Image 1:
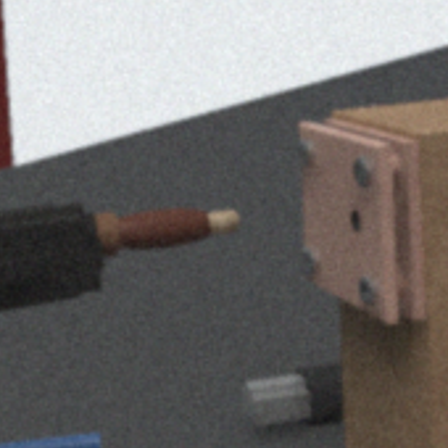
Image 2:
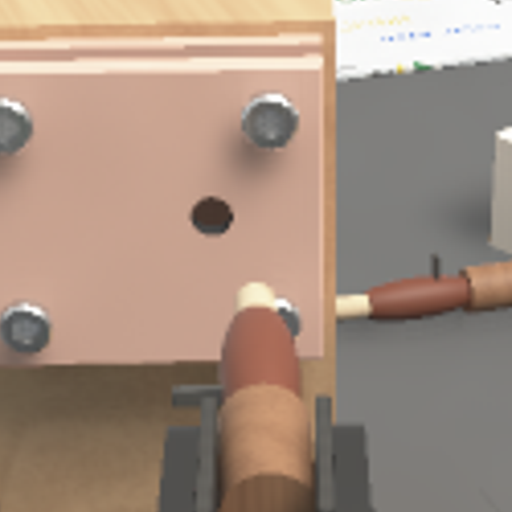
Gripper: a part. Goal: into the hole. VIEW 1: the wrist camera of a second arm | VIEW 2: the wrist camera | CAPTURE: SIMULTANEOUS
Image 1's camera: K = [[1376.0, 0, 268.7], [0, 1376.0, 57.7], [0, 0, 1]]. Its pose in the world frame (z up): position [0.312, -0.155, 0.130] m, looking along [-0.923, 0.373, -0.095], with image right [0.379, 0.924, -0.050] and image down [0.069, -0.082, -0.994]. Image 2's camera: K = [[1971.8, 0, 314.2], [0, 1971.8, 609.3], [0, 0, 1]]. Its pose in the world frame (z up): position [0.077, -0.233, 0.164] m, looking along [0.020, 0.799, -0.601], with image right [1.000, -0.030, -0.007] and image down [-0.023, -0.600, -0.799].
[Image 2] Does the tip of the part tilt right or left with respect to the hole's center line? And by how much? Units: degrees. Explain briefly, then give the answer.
Tip at x=255, y=300
30 mm back along its center line: x=266, y=465
If it were straight, that would be at x=257, y=475
The difference has a component of 8.5 px right
At about 12.31 px/mm, that's 8.5 / 12.31 = 0.7 mm
Its tail end leans asin(0.7 / 30) = 1° that way, so its tip points left
Answer: 1° left
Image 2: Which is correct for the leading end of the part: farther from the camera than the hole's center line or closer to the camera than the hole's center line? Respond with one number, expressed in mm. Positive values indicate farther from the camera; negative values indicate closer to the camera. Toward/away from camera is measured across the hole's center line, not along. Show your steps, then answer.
Image 2: tip at x=255, y=300, hole at x=211, y=216
Image 1: tip at x=235, y=221, hole at x=355, y=221
Let g be the gap along the axis, d the offset away from image 2's camera, and s the offset to the right in image 2
s ≈ 4.4 mm
In image 2 it looks 7.5 mm out along the axis: 0.43 g + 0.9 d - 0.02 s = 7.5
In image 1 it looks 22.1 mm out along the axis: 0.91 g + 0.11 d - 0.4 s = 22.1
Solving: g = 26.7 mm, d = -4.3 mm
Answer: -4.3
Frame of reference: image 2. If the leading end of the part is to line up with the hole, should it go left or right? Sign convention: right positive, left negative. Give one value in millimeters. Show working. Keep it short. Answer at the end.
Tip at x=255, y=300, hole at x=211, y=216
Gap along the axis ≈ 26.8 mm
Pushed straight in, it lands at x=253, y=178
Its miss has a component of 41.7 px right
Scale that way ≈ 9.53 px/mm
Offset = 41.7 / 9.53 = 4.4 mm
Answer: -4.4
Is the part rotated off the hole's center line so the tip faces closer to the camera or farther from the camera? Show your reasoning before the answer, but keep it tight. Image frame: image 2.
If it were straight, the part would be seen about 28° from end-on
It's seen about 26° from end-on
Its tail end leans 28 - 26 = 2° closer to the camera, so its tip points farther from the camera
Answer: Farther
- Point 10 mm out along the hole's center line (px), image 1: x=309, y=227
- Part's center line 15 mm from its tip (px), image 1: x=158, y=229
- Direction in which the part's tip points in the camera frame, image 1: [0.92, -0.05, 0.40]
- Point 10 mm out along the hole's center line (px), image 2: x=210, y=260
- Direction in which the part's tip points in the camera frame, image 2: [-0.05, -0.57, 0.82]
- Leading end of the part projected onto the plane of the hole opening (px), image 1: x=365, y=203
